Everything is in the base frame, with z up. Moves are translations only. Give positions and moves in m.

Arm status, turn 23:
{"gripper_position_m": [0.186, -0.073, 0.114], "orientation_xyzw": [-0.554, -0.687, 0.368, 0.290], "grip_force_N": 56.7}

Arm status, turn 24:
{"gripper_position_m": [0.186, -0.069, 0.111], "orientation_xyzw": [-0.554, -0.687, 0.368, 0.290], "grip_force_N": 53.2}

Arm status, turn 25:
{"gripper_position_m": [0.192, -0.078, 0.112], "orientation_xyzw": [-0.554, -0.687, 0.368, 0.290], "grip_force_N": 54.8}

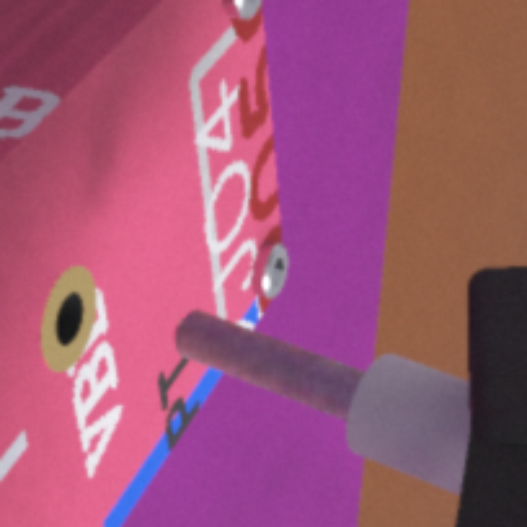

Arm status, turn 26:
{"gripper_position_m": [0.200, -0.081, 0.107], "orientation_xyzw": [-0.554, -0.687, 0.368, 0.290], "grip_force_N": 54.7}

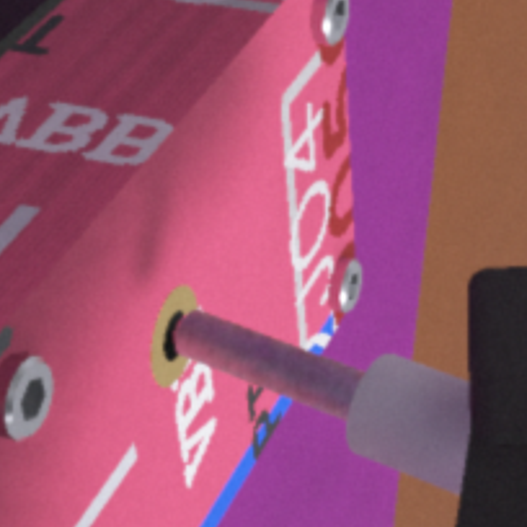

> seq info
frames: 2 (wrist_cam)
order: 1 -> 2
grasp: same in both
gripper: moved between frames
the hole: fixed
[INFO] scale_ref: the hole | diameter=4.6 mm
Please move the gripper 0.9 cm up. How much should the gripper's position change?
[0.000, 0.000, 0.009]
